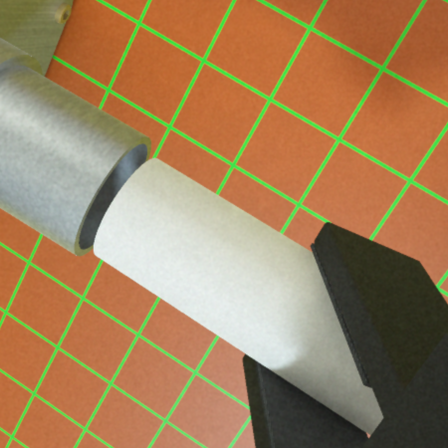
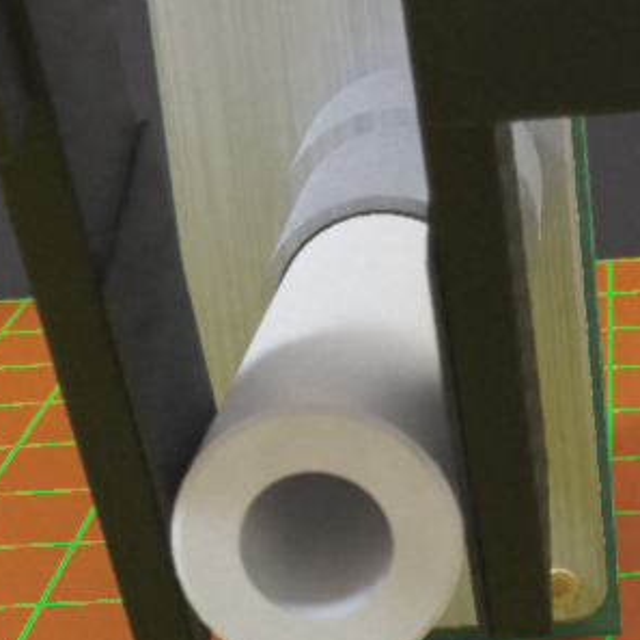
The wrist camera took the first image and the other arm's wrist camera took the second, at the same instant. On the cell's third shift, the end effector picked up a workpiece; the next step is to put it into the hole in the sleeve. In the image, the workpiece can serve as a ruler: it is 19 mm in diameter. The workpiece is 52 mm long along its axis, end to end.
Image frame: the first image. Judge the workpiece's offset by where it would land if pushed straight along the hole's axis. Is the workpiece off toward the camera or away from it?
toward
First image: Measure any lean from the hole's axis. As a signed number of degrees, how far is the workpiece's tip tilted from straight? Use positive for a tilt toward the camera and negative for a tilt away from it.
-3°
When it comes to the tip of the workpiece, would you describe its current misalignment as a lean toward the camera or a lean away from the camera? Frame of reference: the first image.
Away
